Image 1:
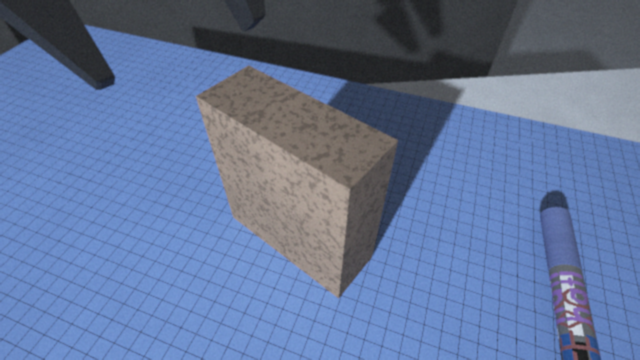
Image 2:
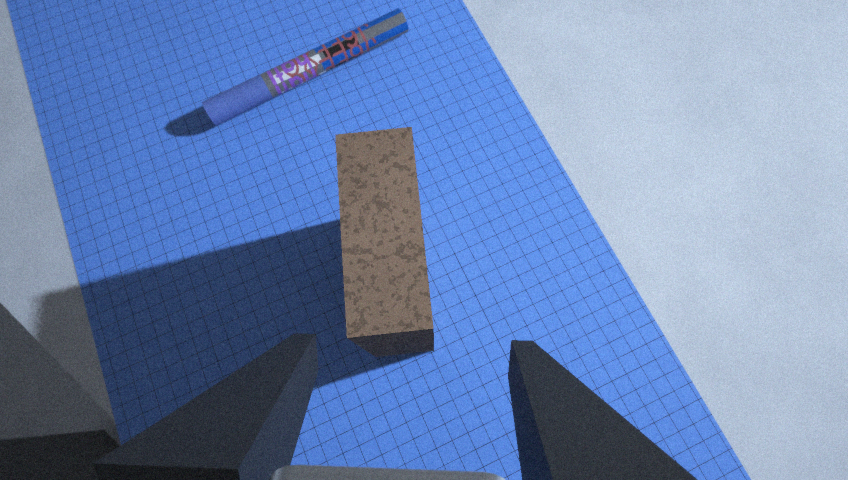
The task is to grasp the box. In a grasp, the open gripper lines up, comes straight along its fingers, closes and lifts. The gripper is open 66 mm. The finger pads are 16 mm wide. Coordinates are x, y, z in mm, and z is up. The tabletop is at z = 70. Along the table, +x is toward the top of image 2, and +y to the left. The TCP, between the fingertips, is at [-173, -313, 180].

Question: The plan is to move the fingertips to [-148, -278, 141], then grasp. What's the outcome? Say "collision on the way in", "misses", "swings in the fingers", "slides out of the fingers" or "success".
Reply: collision on the way in

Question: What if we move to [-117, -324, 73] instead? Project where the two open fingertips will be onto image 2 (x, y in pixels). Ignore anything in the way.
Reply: [383, 268] and [498, 272]

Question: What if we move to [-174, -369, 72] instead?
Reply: [464, 370] and [586, 374]

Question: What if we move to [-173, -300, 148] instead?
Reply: [302, 358] and [465, 363]

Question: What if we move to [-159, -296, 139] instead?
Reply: [301, 326] and [454, 330]
